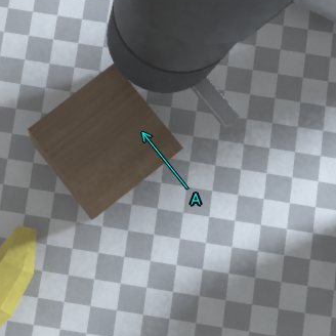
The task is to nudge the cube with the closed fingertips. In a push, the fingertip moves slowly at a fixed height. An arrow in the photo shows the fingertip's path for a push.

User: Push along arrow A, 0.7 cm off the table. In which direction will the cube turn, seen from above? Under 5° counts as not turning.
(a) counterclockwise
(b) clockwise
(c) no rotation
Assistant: a
